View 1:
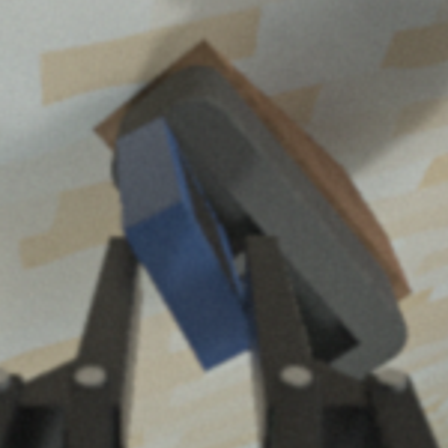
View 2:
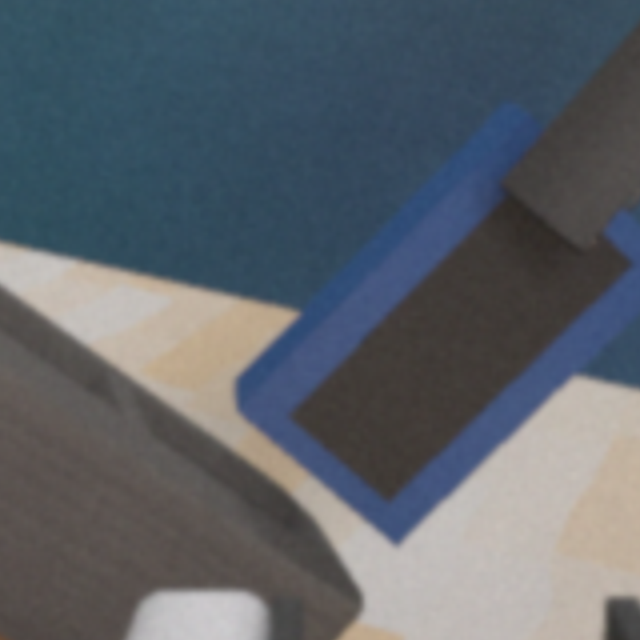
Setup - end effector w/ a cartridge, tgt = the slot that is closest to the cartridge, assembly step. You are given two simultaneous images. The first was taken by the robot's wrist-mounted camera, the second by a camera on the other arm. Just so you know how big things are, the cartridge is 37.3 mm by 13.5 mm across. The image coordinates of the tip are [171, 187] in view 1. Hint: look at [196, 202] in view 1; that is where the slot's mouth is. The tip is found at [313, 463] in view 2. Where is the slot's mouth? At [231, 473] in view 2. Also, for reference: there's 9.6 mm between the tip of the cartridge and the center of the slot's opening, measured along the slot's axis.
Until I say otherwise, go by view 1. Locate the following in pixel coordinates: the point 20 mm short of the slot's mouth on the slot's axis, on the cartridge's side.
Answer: [196, 232]
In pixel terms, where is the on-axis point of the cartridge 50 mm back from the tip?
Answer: [186, 258]
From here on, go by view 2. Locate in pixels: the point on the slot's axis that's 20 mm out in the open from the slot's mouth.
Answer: [310, 384]
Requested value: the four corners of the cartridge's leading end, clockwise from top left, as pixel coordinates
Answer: [232, 380], [384, 510], [396, 548], [235, 411]
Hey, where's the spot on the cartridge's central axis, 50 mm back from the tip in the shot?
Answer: [522, 256]
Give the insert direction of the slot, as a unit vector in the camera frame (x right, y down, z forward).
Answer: [-0.66, 0.75, 0.04]
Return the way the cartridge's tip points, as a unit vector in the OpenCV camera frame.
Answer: [-0.69, 0.71, 0.14]
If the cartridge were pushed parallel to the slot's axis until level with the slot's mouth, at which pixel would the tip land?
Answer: [276, 505]
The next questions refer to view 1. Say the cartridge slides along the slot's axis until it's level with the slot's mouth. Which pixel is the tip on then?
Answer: [172, 174]
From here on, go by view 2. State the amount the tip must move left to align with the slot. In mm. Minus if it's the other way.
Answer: +9.2
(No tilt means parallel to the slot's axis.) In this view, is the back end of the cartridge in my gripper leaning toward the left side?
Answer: No
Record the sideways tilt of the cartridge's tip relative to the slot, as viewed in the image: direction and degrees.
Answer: Left, 3°
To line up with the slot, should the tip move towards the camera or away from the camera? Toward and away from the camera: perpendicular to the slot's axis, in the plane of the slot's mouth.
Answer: towards
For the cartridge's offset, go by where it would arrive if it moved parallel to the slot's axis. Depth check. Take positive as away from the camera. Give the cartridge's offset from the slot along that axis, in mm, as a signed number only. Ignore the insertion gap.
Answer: +5.8
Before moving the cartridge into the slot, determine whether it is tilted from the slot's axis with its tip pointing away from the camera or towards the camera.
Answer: away
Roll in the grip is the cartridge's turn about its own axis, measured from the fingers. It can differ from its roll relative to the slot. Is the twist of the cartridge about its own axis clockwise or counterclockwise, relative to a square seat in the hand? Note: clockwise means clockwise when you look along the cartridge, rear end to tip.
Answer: counterclockwise
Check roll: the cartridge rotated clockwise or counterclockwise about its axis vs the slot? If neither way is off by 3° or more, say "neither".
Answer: clockwise
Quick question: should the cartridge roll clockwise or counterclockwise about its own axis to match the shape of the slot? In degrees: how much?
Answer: counterclockwise, 13°
